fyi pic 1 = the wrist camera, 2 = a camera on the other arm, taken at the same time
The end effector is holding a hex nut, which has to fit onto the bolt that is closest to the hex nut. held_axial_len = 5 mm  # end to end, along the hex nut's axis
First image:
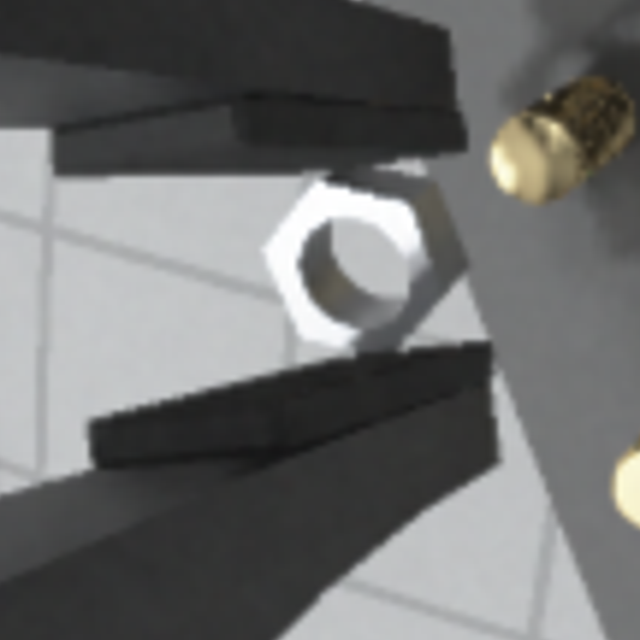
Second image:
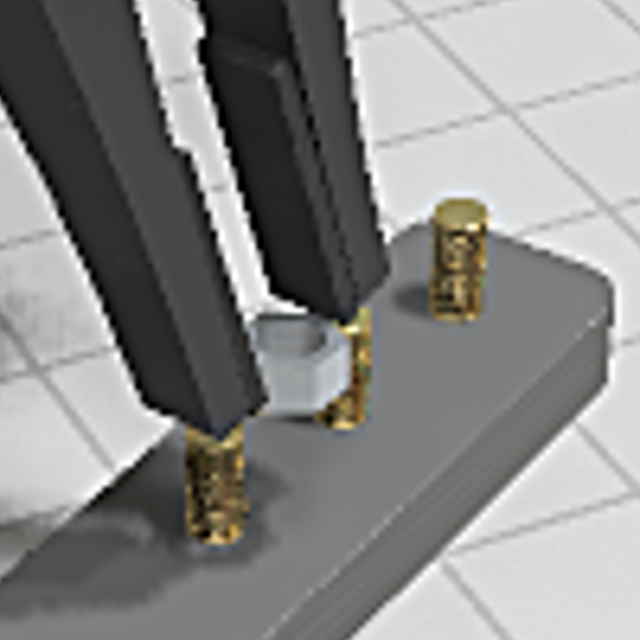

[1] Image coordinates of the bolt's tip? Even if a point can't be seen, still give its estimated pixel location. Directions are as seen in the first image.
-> [534, 159]
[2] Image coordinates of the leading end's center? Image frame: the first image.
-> [385, 242]
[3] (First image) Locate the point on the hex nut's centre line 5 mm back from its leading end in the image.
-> [353, 272]
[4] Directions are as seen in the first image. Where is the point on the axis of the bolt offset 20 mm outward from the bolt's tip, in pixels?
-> [399, 255]
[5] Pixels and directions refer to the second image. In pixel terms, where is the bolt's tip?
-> [214, 429]
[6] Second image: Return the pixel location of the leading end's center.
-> [288, 387]
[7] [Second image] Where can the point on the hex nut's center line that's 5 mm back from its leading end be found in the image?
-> [289, 339]
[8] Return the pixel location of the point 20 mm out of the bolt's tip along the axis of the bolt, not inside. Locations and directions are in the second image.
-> [211, 247]
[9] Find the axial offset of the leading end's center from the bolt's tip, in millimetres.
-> 7
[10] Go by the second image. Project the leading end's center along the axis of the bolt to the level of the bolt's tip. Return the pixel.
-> [288, 449]
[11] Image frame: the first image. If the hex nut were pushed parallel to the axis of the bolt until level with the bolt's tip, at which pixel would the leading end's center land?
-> [432, 210]
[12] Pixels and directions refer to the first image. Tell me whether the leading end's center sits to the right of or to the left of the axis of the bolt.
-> Left
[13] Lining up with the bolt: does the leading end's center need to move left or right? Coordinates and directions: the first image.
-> Right
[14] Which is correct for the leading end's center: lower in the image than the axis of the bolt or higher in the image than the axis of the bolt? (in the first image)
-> Lower
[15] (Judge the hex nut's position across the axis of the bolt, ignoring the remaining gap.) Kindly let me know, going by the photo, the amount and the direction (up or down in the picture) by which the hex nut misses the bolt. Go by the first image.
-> Down, 4 mm
